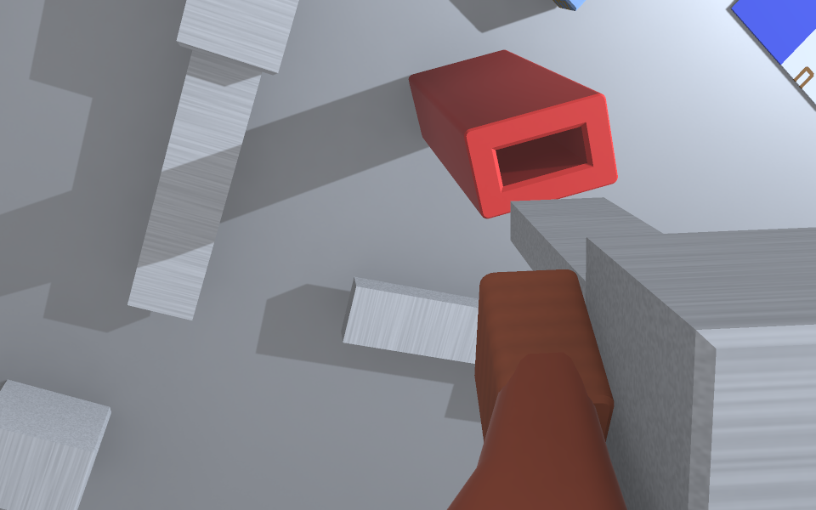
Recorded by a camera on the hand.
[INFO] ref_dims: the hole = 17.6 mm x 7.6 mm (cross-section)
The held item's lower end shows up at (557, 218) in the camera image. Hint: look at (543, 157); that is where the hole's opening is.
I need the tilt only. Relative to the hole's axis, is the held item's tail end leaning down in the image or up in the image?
up
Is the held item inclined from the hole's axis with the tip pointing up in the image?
no
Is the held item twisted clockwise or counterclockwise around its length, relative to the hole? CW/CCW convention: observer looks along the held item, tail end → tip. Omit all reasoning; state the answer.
clockwise
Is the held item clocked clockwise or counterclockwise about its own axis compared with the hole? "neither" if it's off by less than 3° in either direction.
clockwise
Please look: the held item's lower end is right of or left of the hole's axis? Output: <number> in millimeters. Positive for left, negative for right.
+0.7
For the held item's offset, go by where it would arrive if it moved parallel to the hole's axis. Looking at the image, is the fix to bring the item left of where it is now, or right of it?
The fix is to bring it right.
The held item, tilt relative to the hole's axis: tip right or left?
right
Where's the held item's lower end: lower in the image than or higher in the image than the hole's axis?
lower
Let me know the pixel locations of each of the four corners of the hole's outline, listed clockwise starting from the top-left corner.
(496, 151), (582, 127), (588, 163), (504, 187)
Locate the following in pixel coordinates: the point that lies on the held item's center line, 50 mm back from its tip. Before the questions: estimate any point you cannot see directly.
(637, 290)
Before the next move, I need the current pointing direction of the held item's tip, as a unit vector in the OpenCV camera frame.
[-0.04, -0.23, 0.97]
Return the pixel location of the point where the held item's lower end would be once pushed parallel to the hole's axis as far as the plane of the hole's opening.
(537, 199)
